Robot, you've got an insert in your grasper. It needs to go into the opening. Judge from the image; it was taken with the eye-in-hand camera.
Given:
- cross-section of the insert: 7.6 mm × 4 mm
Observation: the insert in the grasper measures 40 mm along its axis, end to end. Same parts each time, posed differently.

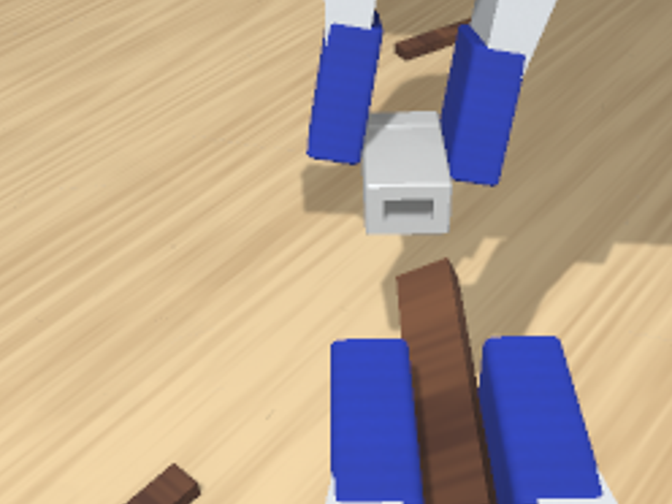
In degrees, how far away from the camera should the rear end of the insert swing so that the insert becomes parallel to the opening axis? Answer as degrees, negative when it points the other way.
0
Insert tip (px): [427, 276]
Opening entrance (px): [408, 210]
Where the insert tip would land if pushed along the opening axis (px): [416, 198]

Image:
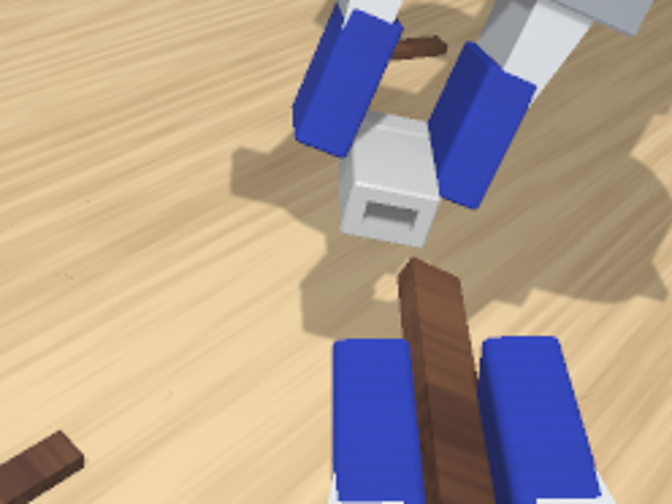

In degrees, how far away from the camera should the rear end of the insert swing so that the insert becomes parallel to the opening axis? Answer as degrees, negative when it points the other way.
0
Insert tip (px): [428, 276]
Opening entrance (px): [389, 217]
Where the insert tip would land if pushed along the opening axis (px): [420, 218]

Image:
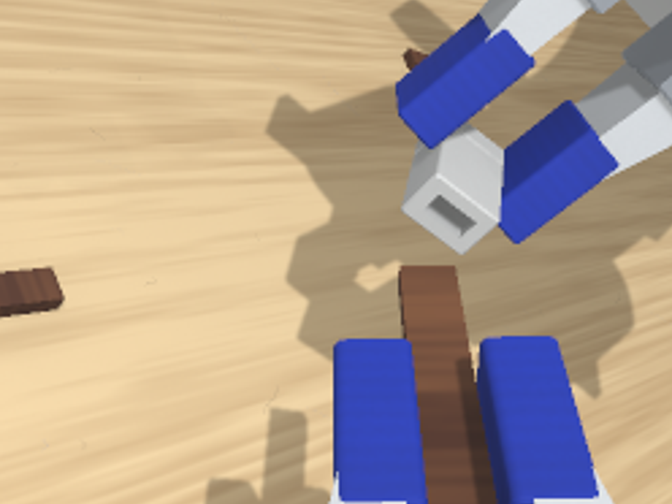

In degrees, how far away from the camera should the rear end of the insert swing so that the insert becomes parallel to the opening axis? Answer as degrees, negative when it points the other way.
-1
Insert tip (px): [426, 276]
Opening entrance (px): [449, 216]
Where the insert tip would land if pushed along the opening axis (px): [442, 186]

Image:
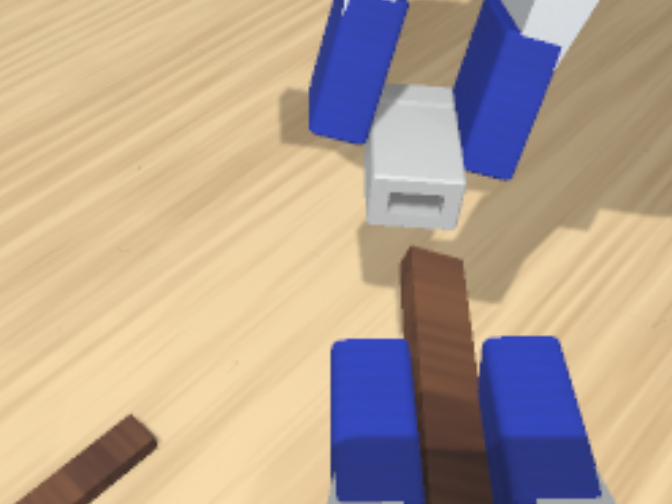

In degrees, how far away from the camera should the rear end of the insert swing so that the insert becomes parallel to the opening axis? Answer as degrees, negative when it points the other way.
0
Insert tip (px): [430, 261]
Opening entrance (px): [415, 205]
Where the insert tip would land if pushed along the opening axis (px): [425, 211]
